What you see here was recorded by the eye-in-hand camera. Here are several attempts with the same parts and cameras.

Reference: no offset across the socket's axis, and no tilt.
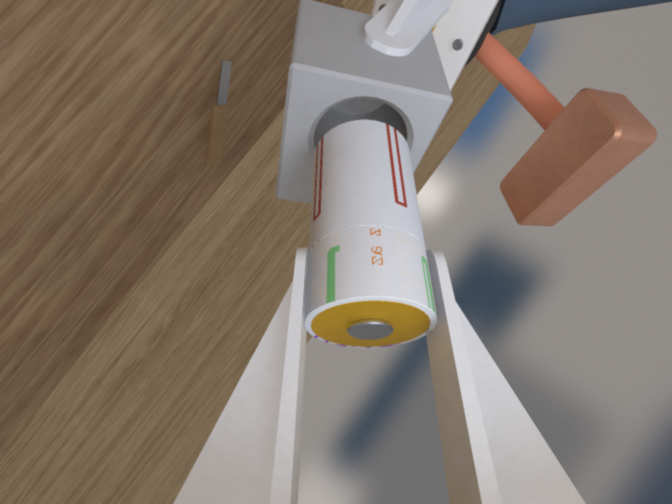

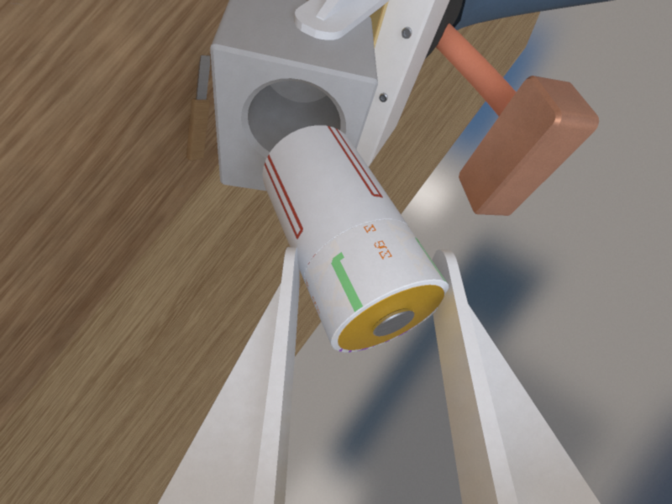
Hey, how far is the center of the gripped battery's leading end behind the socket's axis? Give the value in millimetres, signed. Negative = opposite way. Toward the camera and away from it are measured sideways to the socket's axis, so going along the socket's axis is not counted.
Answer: 2.2
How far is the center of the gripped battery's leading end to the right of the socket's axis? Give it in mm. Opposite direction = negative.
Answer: 6.5
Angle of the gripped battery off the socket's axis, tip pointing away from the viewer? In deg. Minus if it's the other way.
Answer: 5
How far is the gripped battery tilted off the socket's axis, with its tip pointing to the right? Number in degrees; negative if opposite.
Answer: -22
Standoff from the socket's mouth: 17.0 mm

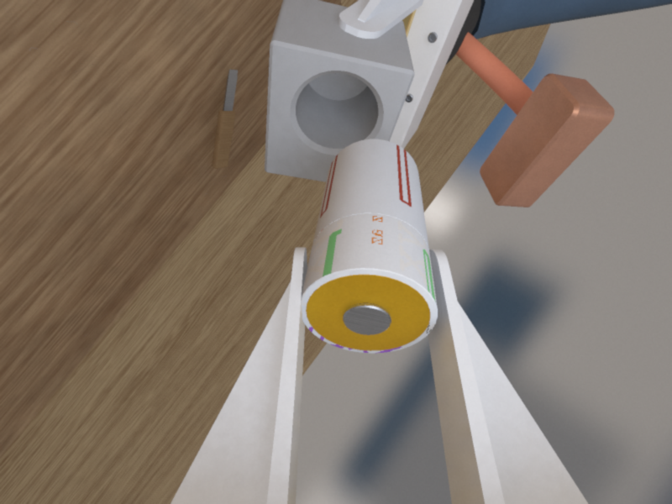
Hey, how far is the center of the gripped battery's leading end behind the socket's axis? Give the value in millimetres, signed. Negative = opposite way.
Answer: 6.6
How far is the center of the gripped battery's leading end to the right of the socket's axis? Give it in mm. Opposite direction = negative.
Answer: 13.5
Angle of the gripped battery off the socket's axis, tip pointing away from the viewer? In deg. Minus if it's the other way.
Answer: 11
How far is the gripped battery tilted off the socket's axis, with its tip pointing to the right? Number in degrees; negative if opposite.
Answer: 4
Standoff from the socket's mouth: 30.9 mm

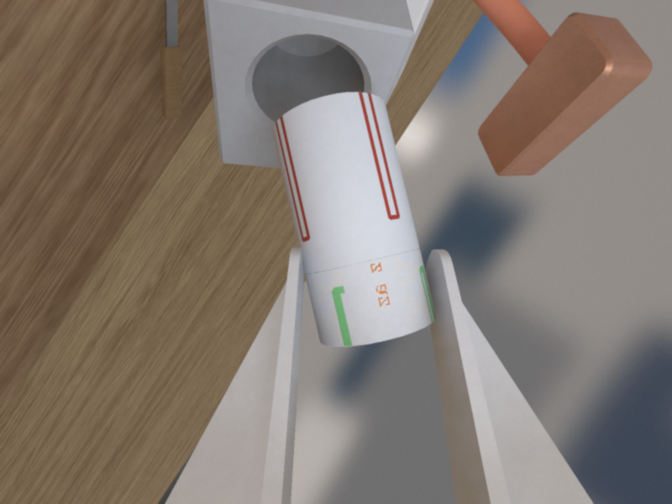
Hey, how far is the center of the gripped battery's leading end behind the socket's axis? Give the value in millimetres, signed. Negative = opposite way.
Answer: -0.2
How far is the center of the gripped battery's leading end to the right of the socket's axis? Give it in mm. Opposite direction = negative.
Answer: 5.4
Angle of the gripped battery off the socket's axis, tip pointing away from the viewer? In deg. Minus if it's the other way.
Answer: -23
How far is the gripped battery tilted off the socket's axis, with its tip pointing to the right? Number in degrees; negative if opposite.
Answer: -10
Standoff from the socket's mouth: 10.9 mm

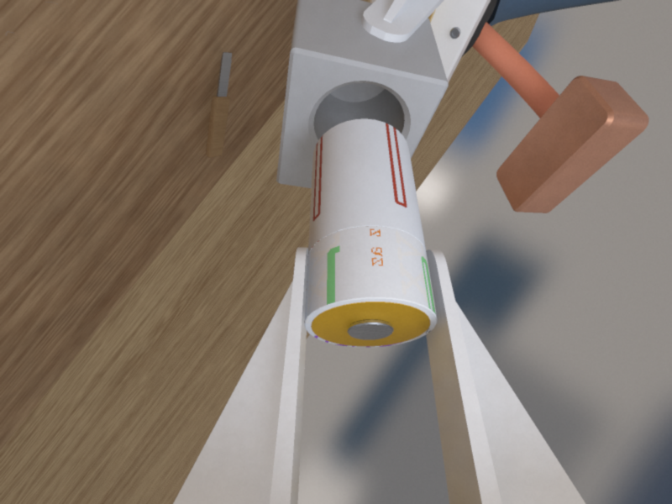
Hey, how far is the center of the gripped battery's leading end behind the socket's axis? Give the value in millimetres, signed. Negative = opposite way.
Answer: 0.0
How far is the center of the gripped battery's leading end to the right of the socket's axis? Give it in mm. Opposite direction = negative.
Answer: 0.1
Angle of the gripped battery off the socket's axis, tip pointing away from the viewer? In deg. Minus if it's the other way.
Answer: 0
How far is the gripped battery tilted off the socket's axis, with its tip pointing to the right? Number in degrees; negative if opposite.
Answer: 0
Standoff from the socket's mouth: 16.1 mm

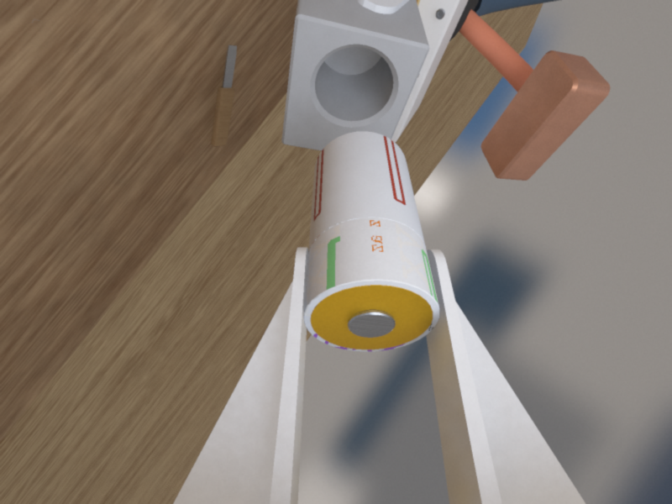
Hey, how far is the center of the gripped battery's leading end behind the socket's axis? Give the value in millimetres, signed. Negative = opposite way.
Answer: 2.5
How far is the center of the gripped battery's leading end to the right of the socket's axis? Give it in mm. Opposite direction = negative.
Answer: 0.9
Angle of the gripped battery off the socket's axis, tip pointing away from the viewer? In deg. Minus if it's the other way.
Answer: 8
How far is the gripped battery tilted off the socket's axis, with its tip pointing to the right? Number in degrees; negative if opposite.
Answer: -1
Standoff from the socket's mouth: 47.7 mm

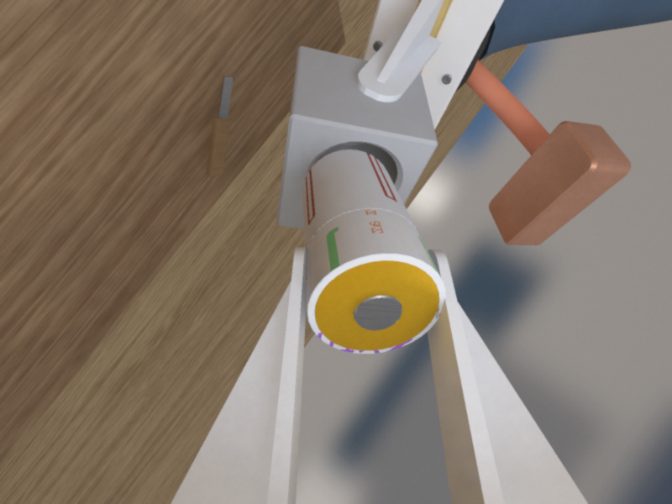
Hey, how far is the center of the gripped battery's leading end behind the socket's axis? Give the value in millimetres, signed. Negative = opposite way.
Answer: -2.4
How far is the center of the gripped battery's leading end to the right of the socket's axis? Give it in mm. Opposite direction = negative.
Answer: -3.1
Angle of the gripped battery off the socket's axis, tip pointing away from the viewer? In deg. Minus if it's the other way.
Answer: 19
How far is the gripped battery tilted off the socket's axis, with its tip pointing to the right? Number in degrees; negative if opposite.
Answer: -7
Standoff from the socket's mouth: 8.2 mm
